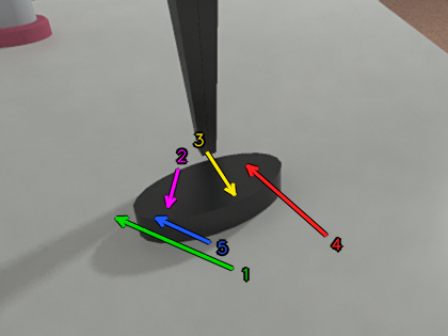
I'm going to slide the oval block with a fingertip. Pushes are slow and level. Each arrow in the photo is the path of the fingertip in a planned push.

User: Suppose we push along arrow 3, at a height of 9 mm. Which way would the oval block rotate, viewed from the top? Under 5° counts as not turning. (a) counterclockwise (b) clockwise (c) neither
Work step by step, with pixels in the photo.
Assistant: The push goes from (207, 152) to (234, 194).
In the photo, it goes mostly down.
The center of mass is at (212, 194).
The push's line passes right of the center of mass.
Pushing down, right of the center of mass, turns it clockwise.
Answer: b
